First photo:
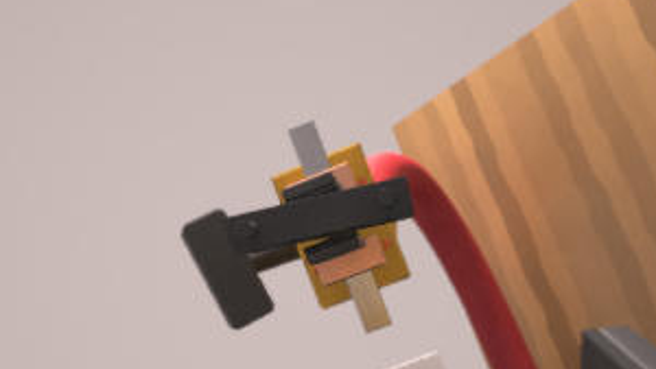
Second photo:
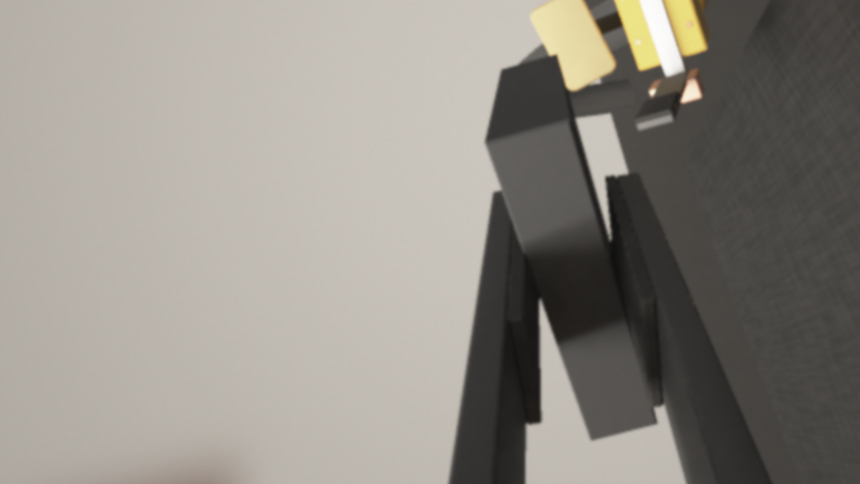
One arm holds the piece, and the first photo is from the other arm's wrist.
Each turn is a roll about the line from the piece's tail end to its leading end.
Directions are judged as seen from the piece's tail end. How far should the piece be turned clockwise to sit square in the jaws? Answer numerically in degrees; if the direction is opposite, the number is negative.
9
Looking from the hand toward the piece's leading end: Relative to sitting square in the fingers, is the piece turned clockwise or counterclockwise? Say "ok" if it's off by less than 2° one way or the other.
Counterclockwise
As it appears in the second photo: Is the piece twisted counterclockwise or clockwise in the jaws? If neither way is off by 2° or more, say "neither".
Counterclockwise
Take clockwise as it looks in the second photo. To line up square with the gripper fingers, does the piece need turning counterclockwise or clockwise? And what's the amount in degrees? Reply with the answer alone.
9° clockwise
